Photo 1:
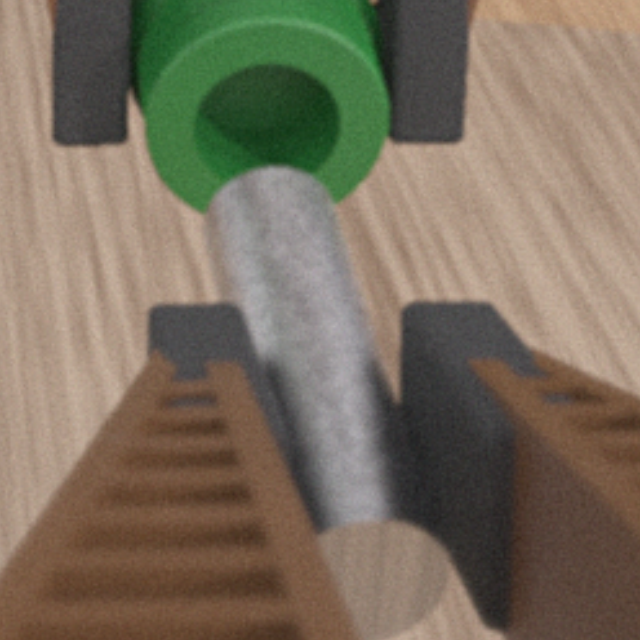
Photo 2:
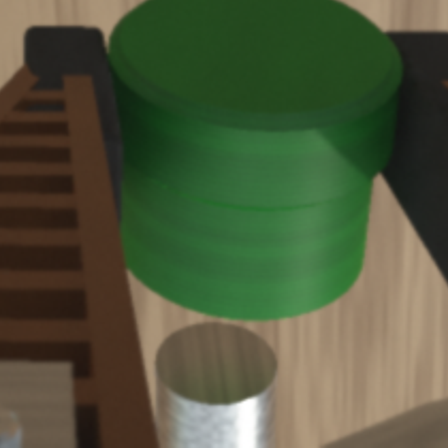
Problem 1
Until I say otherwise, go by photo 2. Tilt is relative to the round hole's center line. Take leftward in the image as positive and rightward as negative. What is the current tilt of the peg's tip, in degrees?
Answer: 3°
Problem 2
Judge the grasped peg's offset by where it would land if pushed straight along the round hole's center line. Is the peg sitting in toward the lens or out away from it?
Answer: out
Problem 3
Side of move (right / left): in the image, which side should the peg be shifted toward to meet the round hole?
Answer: Right
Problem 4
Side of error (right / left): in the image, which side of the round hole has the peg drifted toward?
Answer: Left
